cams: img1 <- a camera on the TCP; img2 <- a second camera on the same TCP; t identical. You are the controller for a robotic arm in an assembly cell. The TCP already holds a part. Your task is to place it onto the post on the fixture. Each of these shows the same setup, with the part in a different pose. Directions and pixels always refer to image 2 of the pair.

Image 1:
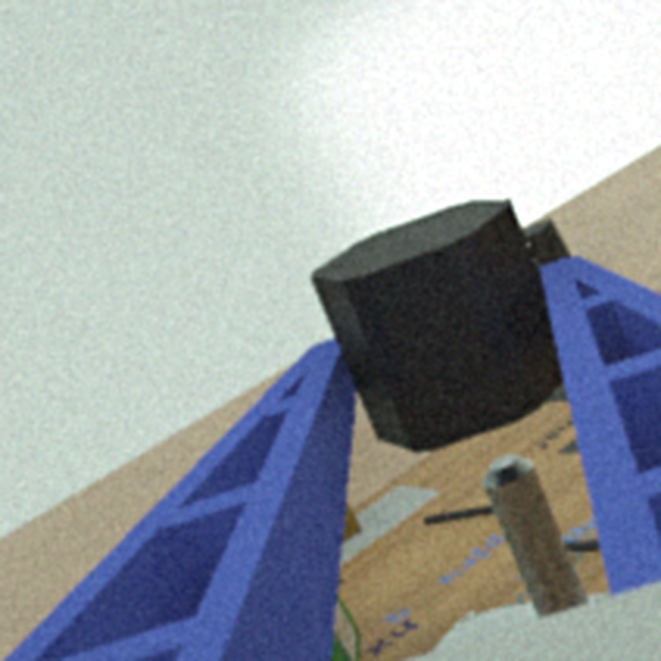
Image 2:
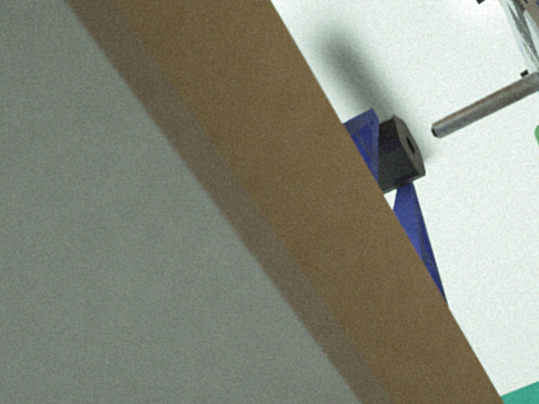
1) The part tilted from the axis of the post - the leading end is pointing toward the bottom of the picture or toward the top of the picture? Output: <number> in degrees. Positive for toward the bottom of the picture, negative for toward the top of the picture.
1
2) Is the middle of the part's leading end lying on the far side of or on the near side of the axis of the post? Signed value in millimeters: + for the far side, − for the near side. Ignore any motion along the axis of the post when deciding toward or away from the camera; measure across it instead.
-1.6
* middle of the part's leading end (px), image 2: [410, 145]

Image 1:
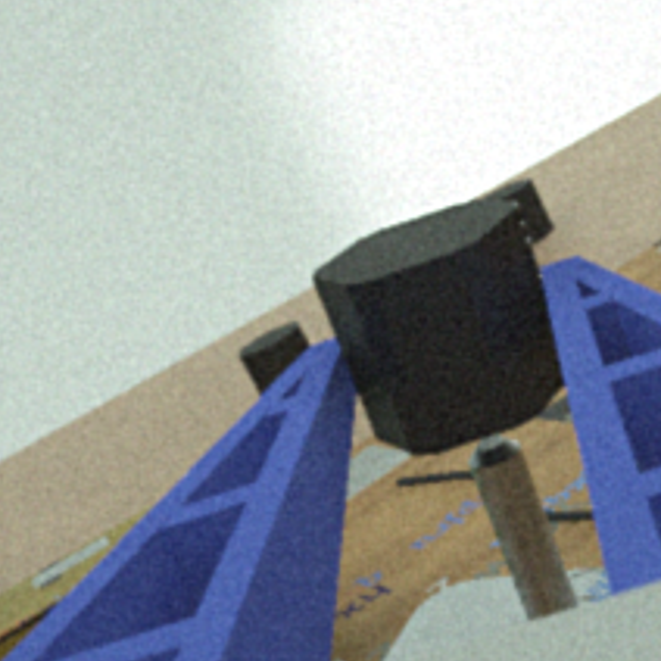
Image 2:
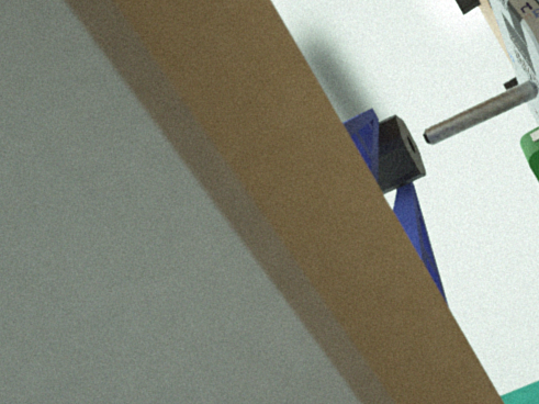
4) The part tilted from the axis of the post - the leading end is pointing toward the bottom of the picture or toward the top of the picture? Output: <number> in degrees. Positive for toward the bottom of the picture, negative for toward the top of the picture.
0
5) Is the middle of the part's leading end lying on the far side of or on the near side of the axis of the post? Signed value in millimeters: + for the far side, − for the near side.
0.0
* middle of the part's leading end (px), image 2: [411, 145]

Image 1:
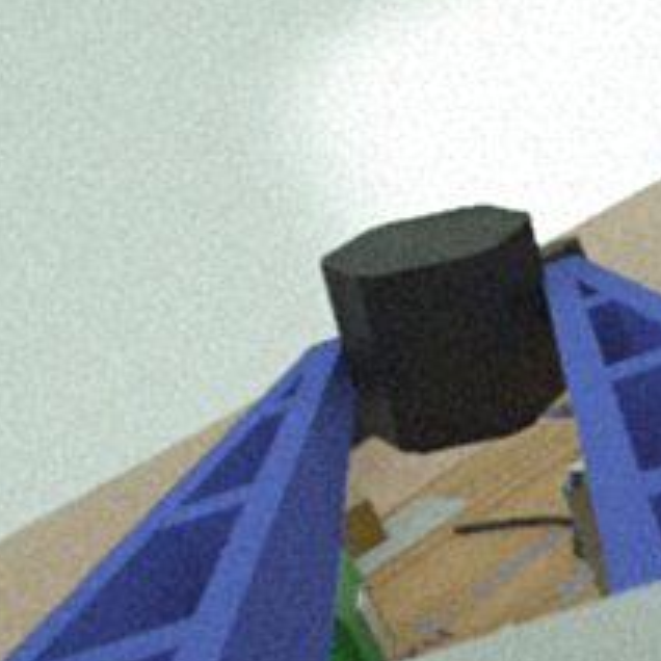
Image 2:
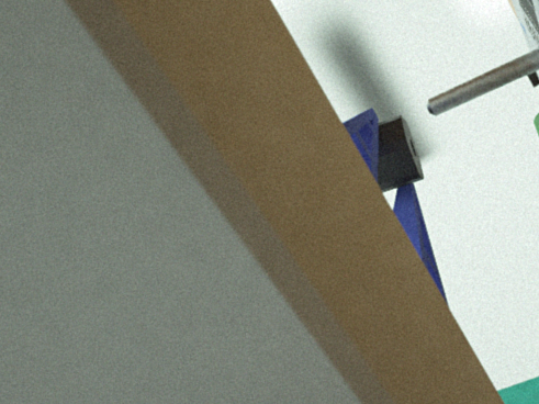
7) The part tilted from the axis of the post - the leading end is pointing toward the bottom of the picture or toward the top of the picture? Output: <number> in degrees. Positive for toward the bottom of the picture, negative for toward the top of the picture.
5
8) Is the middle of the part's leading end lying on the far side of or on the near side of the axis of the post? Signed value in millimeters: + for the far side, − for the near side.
3.8
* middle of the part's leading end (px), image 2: [413, 147]

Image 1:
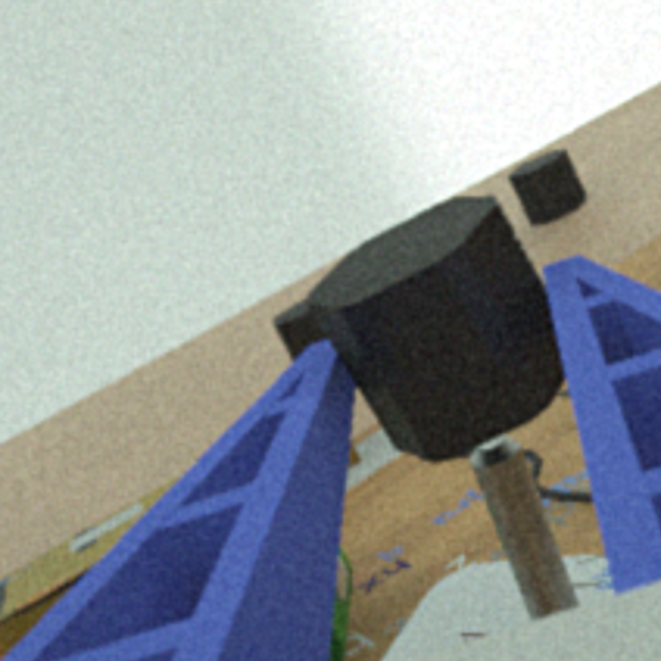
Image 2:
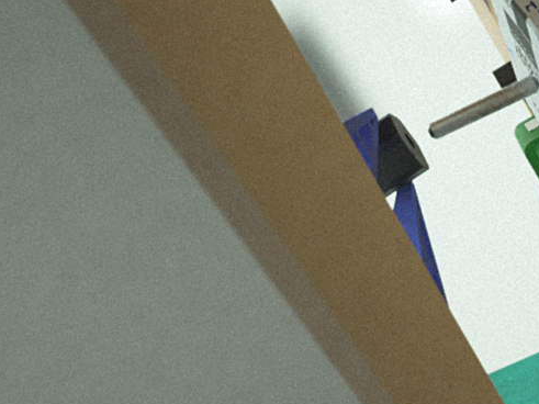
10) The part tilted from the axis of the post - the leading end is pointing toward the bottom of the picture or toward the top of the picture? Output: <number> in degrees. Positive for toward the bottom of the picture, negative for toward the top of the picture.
-9
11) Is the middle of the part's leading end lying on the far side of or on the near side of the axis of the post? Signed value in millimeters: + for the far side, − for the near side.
-4.3
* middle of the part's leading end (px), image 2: [410, 141]

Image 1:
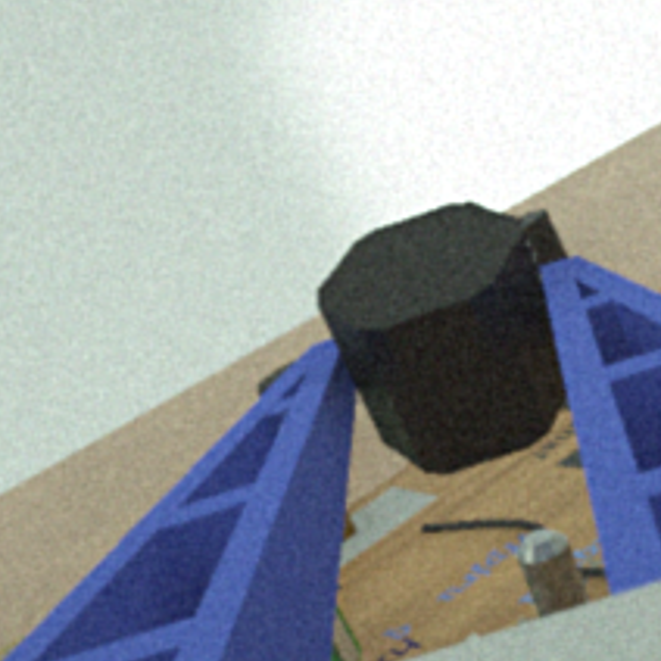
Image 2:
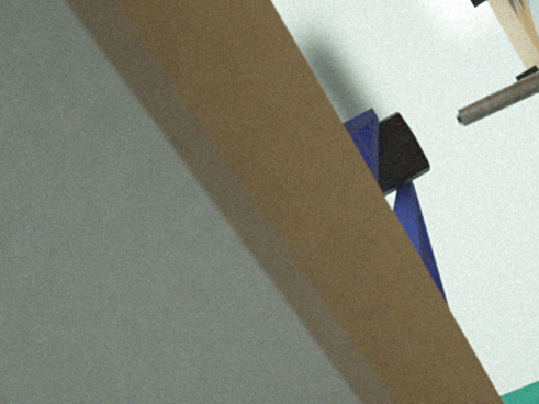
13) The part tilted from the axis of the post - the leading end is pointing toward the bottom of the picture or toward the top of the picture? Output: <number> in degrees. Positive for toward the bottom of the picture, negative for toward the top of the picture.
-5
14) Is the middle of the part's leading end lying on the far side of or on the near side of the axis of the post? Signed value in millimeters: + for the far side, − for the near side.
3.9
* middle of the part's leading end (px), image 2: [414, 141]

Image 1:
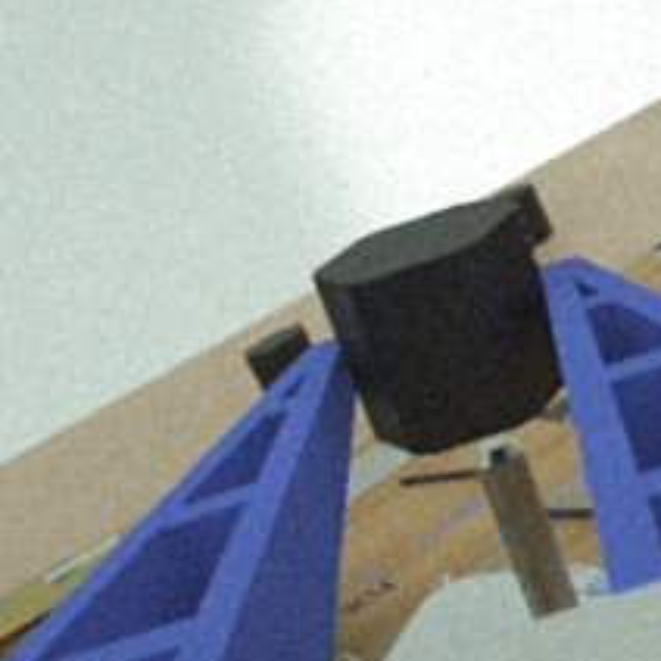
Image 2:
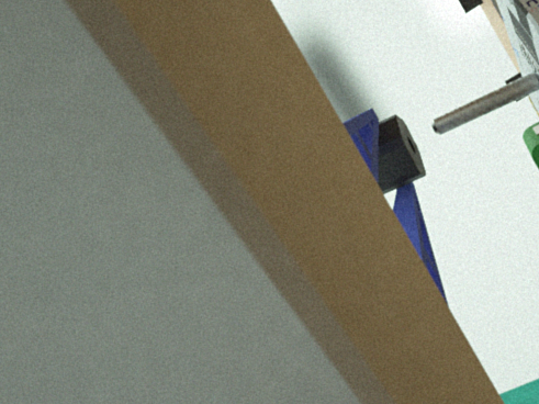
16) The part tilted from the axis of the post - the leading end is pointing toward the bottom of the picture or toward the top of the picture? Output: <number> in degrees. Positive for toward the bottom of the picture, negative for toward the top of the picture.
0
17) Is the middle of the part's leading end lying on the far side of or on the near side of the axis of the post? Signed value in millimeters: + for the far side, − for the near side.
-7.5
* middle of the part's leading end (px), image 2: [411, 145]
